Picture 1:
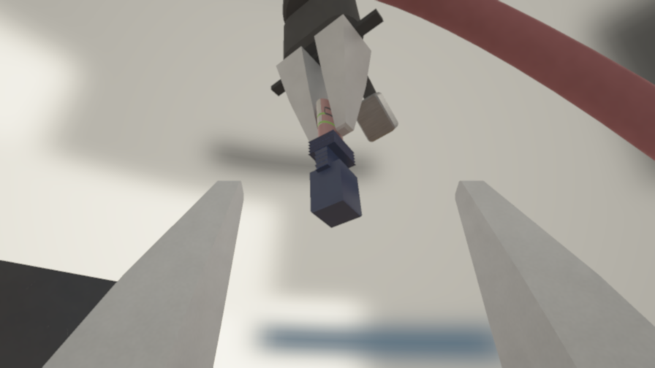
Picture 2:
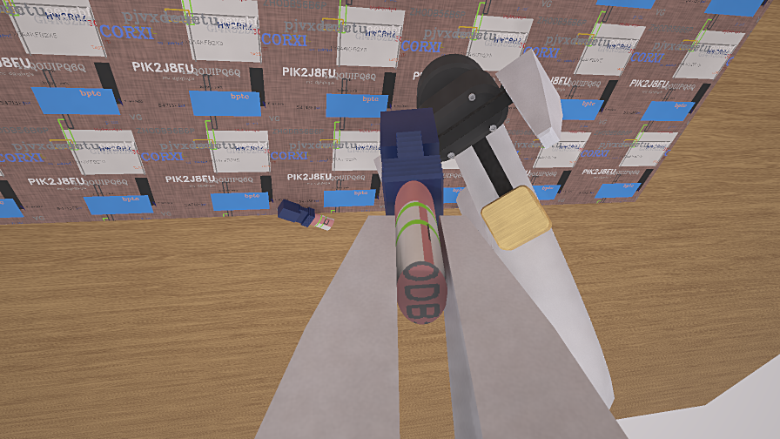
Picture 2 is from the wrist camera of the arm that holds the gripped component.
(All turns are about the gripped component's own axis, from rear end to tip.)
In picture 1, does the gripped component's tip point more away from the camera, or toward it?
toward

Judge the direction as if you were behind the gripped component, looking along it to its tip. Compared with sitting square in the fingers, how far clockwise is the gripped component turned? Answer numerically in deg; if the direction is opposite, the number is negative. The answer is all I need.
-5

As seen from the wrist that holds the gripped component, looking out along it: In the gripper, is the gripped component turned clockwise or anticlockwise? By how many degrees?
anticlockwise, 5°

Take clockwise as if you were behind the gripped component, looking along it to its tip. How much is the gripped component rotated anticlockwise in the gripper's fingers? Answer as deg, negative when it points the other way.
5
